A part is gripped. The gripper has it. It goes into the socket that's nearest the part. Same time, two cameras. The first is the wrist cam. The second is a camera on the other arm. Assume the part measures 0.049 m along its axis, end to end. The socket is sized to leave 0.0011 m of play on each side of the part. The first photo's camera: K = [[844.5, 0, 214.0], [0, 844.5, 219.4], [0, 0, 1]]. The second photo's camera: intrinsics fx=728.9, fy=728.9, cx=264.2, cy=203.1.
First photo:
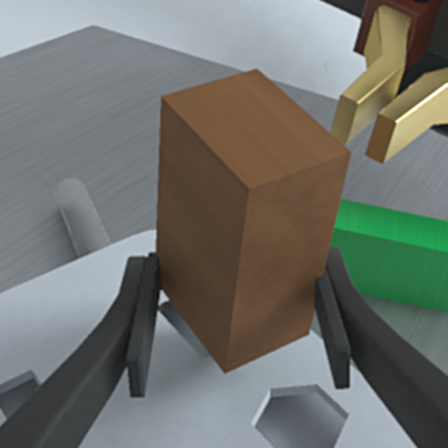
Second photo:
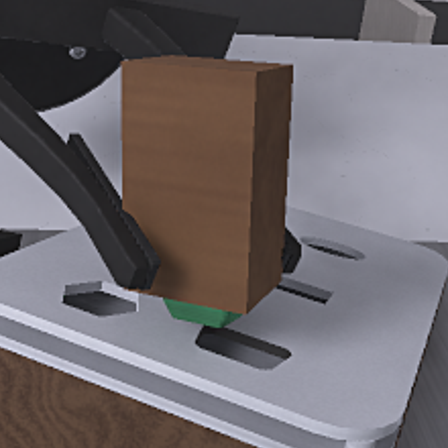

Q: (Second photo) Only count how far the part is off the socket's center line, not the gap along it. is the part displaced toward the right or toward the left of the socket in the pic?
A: toward the left

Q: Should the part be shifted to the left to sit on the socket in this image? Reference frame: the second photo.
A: No

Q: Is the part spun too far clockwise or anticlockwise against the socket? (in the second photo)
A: clockwise

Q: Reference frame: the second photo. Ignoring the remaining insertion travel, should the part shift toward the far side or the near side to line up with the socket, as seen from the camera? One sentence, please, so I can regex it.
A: It should shift toward the near side.

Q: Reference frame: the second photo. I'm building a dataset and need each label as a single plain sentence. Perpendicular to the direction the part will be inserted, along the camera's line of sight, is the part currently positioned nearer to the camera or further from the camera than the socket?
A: It is positioned further from the camera.

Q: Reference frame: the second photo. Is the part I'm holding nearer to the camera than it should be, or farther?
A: It's farther than it should be.

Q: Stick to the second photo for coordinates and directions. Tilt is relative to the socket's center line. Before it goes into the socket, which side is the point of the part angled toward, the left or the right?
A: It's angled toward the right.

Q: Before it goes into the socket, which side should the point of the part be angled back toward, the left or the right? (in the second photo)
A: It should be angled back toward the left.
